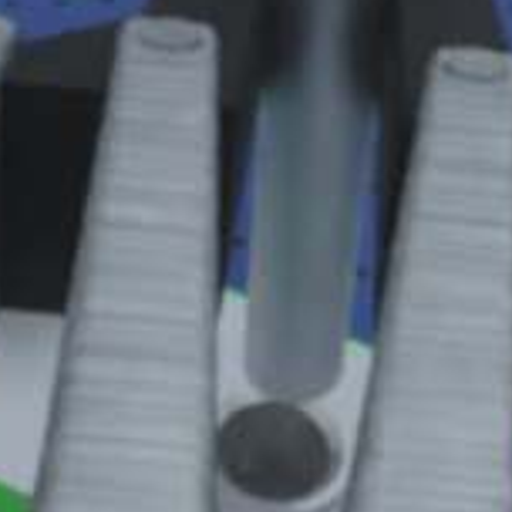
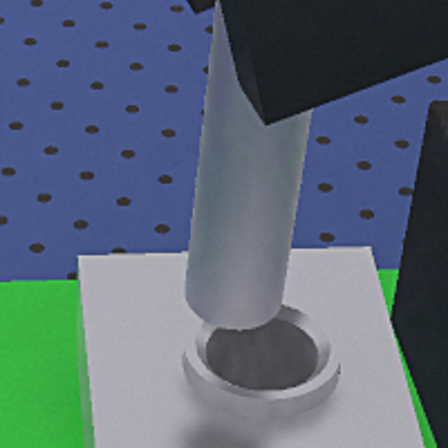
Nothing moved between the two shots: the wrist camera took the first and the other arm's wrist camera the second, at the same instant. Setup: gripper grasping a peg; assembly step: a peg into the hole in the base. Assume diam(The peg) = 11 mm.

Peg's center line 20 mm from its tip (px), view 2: [250, 163]
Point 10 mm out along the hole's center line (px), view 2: [267, 279]
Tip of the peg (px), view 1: [293, 363]
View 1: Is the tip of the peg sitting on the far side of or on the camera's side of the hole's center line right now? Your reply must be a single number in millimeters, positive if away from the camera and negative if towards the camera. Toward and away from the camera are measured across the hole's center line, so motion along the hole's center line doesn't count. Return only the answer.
4.0
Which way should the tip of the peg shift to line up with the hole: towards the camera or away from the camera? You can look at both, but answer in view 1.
Towards
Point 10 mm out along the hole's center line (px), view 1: [290, 385]
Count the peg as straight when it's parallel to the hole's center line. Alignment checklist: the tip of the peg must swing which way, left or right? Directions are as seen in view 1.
left
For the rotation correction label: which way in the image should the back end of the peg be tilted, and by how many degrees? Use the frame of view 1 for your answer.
Right, 6.1°
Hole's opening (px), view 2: [262, 345]
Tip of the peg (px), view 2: [233, 293]
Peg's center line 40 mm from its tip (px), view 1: [320, 85]
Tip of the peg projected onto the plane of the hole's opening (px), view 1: [279, 413]
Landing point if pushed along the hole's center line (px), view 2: [229, 352]
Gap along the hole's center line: 8.8 mm
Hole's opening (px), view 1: [275, 442]
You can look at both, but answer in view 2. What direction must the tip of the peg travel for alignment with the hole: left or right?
Right
